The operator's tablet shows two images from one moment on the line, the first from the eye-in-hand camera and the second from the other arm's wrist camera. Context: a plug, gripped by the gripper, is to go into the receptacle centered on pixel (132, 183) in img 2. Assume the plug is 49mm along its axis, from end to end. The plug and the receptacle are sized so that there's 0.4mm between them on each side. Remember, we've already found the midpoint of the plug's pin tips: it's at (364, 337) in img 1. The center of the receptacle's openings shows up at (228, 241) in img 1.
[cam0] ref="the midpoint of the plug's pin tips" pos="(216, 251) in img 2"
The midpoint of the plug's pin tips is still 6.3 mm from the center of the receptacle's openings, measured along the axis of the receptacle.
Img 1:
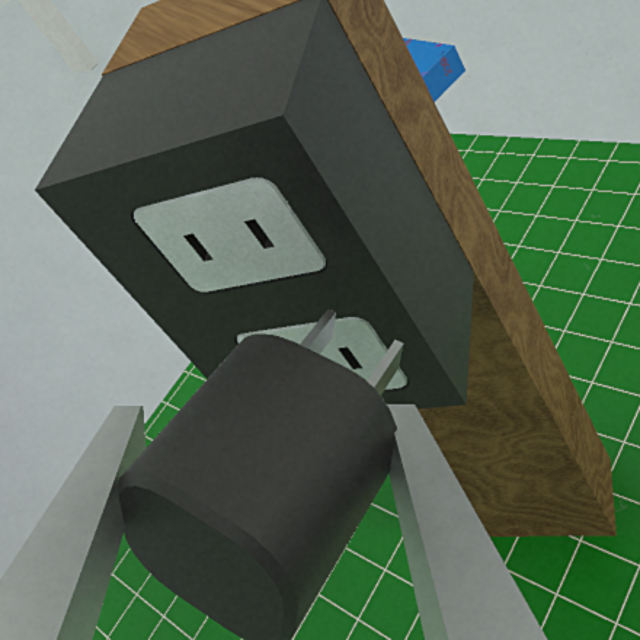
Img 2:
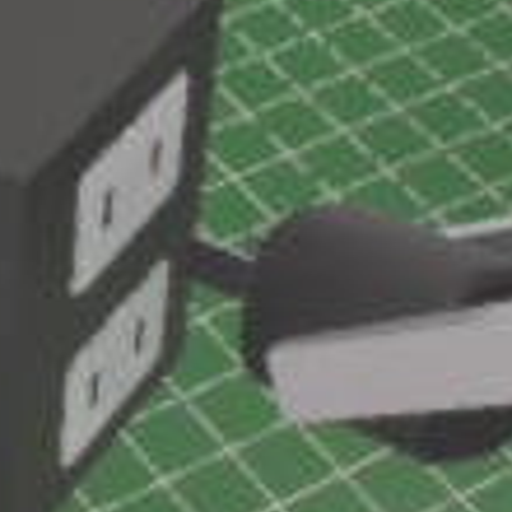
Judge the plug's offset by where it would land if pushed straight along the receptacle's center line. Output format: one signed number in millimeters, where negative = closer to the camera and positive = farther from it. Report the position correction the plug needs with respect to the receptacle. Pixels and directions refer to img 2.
-28
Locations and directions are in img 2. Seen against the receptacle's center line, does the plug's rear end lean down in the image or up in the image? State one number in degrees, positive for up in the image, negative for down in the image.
1
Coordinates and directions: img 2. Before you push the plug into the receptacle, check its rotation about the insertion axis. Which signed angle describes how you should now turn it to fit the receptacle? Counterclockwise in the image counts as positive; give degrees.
+28°
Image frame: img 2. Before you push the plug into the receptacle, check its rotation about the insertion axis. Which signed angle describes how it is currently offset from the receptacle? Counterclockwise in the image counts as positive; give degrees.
-28°
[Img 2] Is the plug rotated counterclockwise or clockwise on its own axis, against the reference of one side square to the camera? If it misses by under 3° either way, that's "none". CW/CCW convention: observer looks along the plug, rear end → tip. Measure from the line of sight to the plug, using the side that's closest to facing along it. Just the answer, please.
Counterclockwise
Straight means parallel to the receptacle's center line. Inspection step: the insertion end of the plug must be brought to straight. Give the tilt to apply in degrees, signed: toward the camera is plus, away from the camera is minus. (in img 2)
21°
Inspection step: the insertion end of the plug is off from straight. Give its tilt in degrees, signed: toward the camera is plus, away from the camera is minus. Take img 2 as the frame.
-21°
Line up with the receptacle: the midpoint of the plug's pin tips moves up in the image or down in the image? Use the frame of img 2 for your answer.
Up
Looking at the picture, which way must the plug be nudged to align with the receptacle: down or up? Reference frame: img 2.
Up
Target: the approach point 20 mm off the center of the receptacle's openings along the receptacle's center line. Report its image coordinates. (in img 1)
(196, 335)
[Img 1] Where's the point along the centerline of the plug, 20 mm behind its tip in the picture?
(306, 417)
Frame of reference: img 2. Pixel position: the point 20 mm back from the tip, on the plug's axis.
(320, 296)
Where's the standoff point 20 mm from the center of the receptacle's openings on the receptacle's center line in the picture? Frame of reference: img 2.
(262, 242)
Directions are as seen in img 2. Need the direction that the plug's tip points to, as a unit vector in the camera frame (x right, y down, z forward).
[-0.63, -0.23, 0.74]
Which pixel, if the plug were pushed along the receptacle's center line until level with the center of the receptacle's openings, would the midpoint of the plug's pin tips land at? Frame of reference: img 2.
(179, 233)
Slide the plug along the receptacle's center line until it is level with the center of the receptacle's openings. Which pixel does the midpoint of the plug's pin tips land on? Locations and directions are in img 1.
(368, 308)
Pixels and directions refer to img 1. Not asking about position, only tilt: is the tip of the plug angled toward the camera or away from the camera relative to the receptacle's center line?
Away
